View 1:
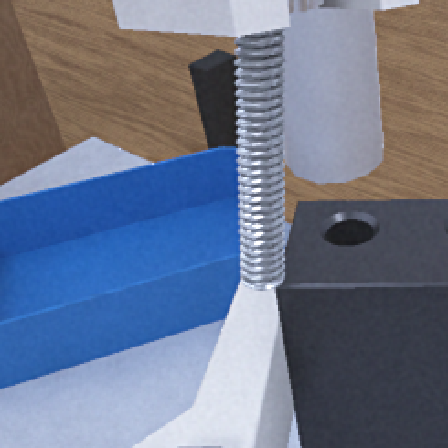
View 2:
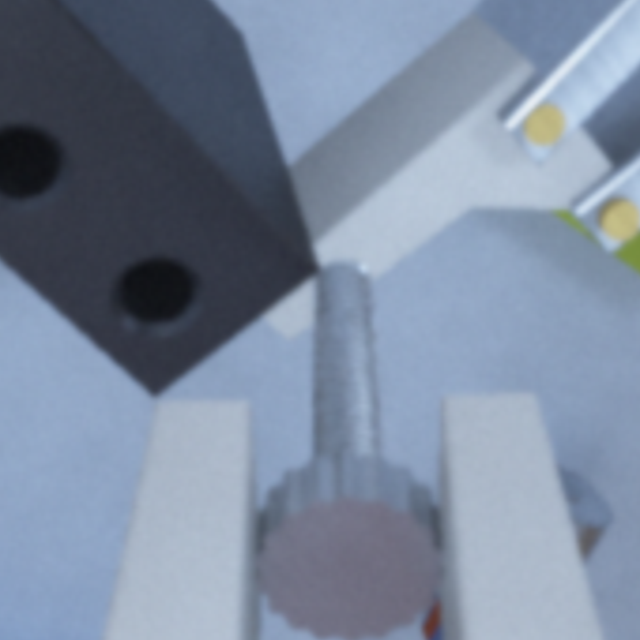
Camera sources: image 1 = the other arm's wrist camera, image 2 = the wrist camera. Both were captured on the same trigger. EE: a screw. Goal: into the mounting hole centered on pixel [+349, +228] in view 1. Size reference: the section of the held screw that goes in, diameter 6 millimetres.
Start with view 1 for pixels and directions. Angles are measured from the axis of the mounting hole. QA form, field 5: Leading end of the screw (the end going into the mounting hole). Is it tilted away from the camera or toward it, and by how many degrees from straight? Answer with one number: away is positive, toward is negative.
-6°

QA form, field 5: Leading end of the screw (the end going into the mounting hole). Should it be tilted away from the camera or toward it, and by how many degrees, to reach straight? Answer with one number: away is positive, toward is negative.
6°

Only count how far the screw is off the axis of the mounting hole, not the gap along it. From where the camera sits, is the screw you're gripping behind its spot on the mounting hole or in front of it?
In front

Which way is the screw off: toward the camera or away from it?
Toward the camera, 12.6 mm.

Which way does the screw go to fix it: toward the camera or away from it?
Away from the camera, 12.6 mm.

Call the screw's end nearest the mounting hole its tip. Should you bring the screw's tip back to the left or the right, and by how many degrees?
The right, 7°

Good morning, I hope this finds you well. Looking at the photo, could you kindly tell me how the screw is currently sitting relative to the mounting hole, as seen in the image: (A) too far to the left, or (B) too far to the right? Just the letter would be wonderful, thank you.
A

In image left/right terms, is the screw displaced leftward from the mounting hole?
Yes

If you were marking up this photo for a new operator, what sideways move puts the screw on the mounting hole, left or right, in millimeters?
Right, 13.1 mm
